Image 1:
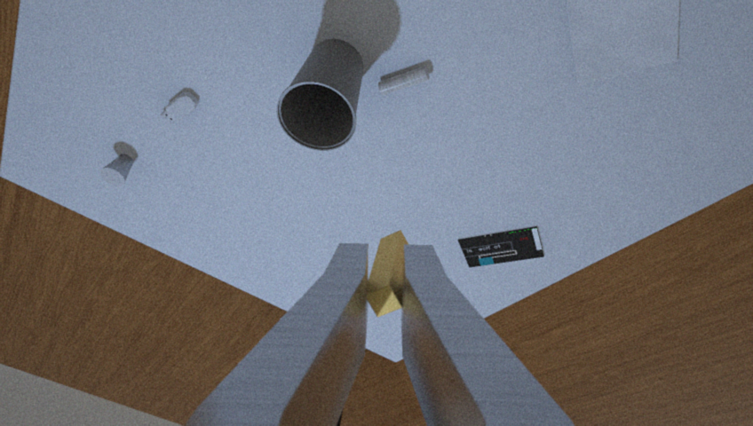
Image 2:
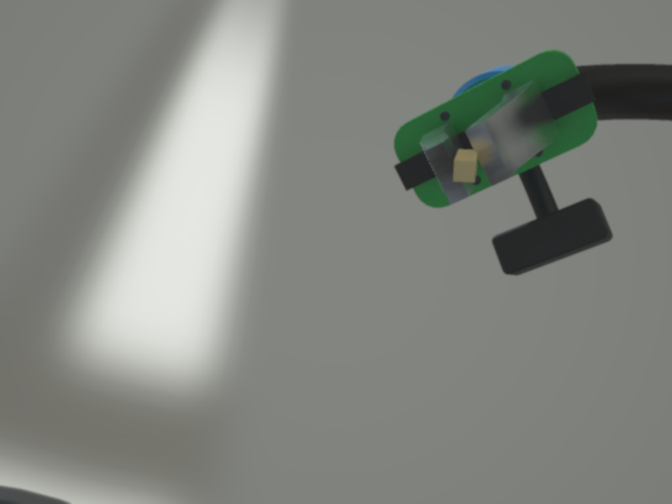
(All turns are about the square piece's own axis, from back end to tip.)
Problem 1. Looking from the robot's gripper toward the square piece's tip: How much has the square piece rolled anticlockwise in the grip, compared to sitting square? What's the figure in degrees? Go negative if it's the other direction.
29.2

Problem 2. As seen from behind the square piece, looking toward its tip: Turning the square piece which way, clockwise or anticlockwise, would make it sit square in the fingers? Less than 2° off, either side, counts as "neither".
Clockwise

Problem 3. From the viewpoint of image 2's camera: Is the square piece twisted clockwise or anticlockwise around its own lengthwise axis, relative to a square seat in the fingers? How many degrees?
29.2° clockwise
